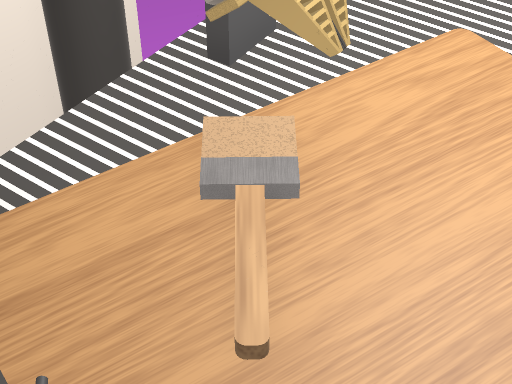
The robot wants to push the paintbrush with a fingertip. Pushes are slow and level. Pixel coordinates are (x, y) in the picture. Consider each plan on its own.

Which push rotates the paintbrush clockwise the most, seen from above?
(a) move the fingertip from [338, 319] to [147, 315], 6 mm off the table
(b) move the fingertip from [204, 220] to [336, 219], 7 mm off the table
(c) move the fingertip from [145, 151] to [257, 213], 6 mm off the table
(a)

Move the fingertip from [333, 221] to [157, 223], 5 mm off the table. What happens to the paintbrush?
It slides, and turns clockwise by about 50° (seen from above).

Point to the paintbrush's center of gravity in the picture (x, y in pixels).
[249, 191]

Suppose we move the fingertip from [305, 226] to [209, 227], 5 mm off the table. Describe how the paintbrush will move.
It slides, and turns clockwise by about 30° (seen from above).

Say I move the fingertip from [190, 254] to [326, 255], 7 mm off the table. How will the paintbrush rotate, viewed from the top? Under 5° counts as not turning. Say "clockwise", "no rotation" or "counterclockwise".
counterclockwise

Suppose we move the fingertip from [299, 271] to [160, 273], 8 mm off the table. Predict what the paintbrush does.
It slides, and turns clockwise by about 35° (seen from above).
